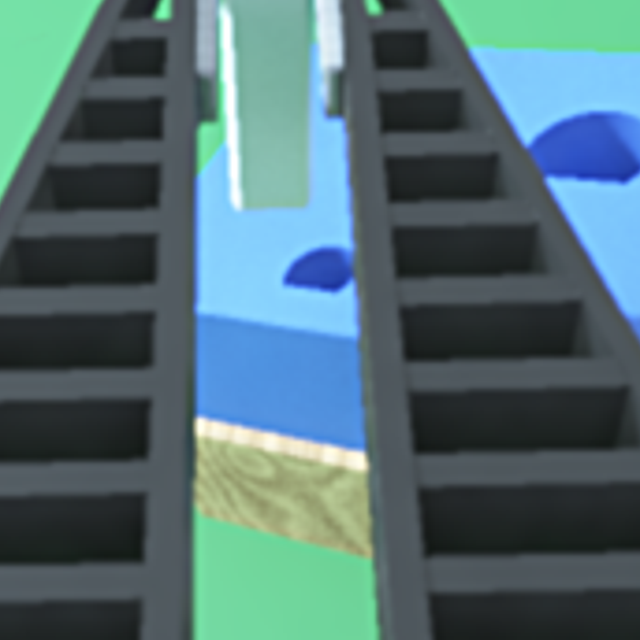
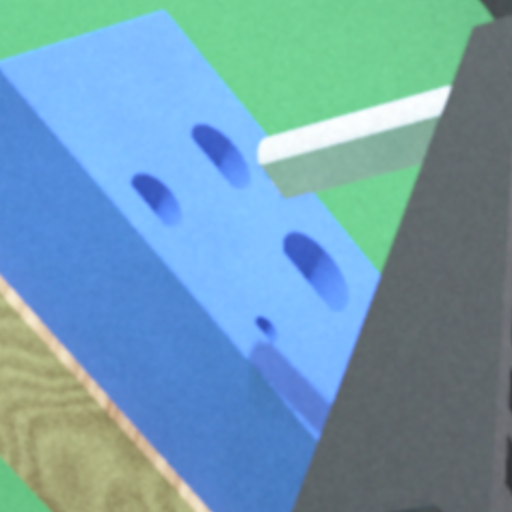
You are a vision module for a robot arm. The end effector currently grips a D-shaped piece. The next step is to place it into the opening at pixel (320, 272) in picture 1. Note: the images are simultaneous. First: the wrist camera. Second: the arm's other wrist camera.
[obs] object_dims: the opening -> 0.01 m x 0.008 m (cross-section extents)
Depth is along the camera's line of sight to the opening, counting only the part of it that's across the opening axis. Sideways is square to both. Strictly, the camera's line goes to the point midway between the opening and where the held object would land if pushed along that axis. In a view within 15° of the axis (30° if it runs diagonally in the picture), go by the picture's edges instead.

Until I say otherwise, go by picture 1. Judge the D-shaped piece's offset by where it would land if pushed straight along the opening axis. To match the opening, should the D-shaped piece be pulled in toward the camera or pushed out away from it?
Pushed out

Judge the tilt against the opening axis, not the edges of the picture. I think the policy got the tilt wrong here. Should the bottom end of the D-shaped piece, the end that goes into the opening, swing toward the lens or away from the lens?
toward

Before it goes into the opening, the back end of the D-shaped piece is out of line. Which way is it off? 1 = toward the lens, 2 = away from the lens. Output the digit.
1

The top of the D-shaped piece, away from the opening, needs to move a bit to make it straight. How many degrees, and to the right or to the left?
14° to the left

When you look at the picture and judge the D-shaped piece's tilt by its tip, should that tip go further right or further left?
The tip should go further right.

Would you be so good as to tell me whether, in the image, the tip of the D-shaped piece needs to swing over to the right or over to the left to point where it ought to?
It needs to swing 14° over to the right.

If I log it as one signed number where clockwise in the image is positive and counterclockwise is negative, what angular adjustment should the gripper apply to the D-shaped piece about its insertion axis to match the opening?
29°

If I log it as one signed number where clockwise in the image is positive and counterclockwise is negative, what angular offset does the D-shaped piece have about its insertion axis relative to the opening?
-29°

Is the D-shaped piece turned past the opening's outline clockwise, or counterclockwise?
counterclockwise
